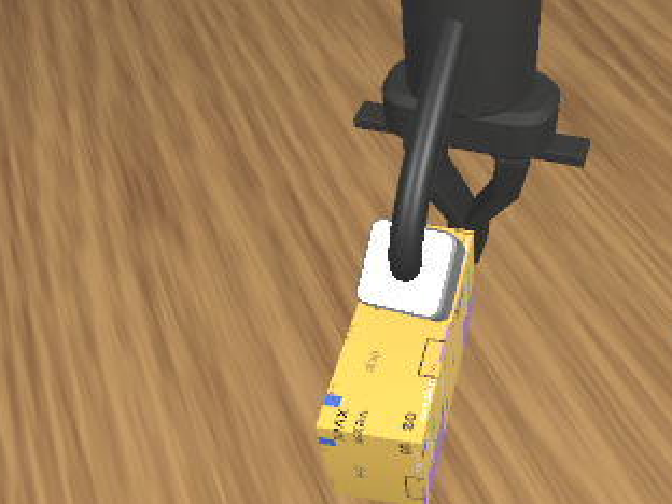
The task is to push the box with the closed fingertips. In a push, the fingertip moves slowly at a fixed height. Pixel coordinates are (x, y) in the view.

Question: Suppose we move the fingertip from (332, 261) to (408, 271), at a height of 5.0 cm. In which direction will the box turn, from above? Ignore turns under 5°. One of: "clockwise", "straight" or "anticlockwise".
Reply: clockwise
